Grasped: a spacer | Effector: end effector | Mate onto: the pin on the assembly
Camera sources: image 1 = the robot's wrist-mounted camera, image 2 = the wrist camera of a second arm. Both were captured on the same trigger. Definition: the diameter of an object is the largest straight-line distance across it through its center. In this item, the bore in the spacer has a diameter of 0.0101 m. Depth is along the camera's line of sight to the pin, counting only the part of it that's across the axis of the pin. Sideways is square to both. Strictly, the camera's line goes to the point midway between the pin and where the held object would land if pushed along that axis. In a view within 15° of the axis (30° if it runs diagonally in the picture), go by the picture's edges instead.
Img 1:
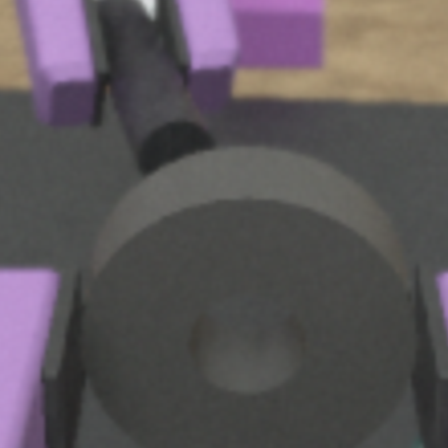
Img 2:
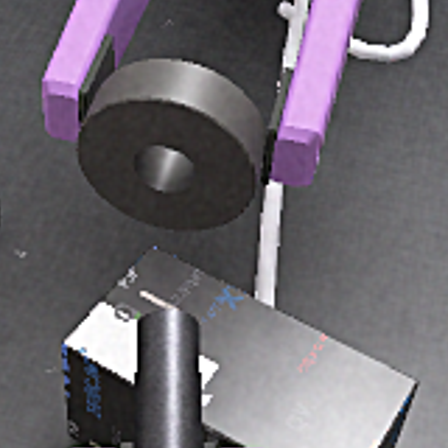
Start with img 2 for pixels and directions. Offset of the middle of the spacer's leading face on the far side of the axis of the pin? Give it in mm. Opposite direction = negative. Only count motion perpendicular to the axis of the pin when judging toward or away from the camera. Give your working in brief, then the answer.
Img 2: leading end at (164, 169), pin at (167, 327)
Img 1: leading end at (247, 284), pin at (177, 157)
Let g be the gap along the axis, d the offset away from img 2's camera, and s the offset to the right in img 2
s ≈ -0.6 mm
In img 2 it looks 24.6 mm out along the axis: 0.83 g - 0.56 d = 24.6
In img 1 it looks 13.3 mm out along the axis: 0.51 g + 0.8 d - 0.31 s = 13.3
Solving: g = 28.5 mm, d = -1.7 mm
Answer: -1.7
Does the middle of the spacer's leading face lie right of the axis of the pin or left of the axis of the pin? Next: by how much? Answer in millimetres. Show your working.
Leading end at (164, 169), pin at (167, 327)
Gap along the axis ≈ 28.6 mm
Pushed straight on, it lands at (163, 320)
Its miss has a component of 4.1 px left
Scale that way ≈ 7.2 px/mm
Offset = 4.1 / 7.2 = 0.6 mm
Answer: 0.6 mm left
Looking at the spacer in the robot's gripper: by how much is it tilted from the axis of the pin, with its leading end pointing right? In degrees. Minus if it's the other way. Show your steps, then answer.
Leading end at (164, 169)
10 mm back along its center line: (179, 126)
If it were straight, that would be at (164, 124)
The difference has a component of 15.4 px right
At about 6.14 px/mm, that's 15.4 / 6.14 = 2.5 mm
Its rear end leans asin(2.5 / 10) = 14° that way, so its leading end points left
Answer: -14
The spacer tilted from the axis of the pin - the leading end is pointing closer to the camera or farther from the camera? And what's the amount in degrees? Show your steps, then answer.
Leading end at (164, 169)
10 mm back along its center line: (179, 126)
If it were straight, that would be at (164, 124)
The difference has a component of 0.7 px farther from the camera
At about 4.4 px/mm, that's 0.7 / 4.4 = 0.2 mm
Its rear end leans asin(0.2 / 10) = 1° that way, so its leading end points closer to the camera
Answer: 1° closer
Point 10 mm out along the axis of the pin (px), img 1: (197, 201)
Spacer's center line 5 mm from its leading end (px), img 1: (247, 316)
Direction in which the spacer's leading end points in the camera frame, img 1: [0.03, -0.36, 0.93]
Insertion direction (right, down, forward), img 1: [-0.23, -0.34, 0.91]
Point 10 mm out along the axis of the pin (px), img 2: (167, 270)
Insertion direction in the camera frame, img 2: [0.00, 0.77, -0.64]
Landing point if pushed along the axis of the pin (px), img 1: (182, 143)
